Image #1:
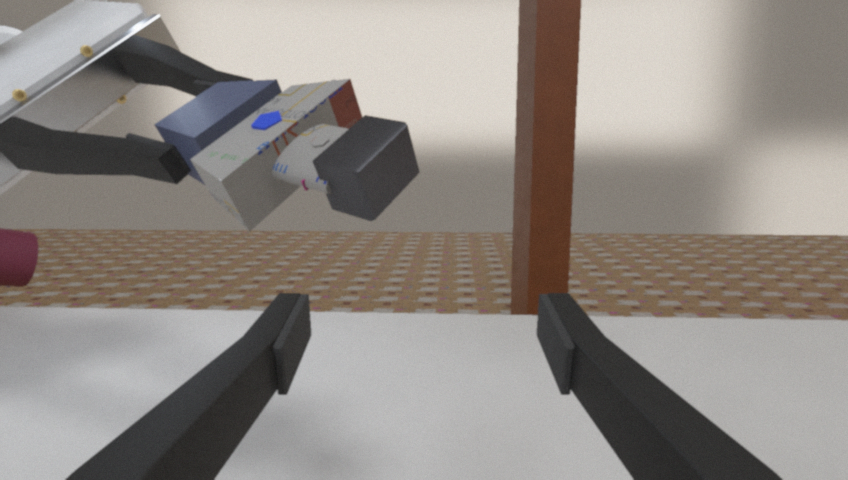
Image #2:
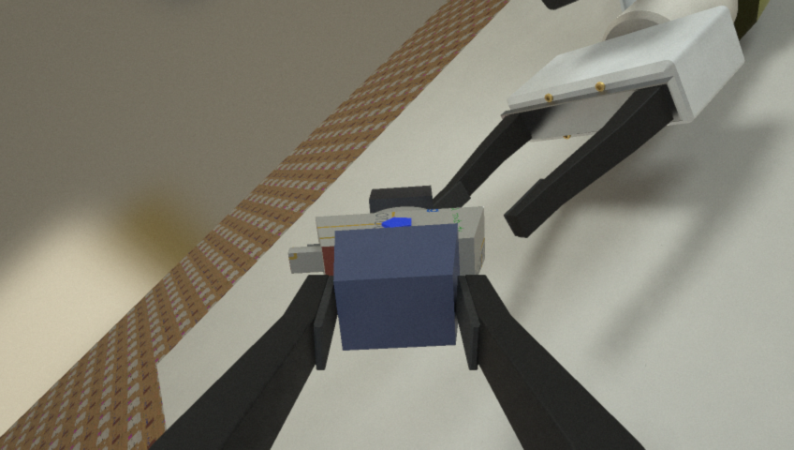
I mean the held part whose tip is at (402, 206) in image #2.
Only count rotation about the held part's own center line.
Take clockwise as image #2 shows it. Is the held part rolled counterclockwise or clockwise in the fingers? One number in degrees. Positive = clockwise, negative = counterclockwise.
-4
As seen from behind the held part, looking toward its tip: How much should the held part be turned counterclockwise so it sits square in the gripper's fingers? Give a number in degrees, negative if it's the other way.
-4
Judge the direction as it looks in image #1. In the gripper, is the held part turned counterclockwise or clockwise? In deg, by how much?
Clockwise, 4 degrees
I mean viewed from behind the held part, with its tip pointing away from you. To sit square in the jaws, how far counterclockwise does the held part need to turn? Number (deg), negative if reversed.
-4
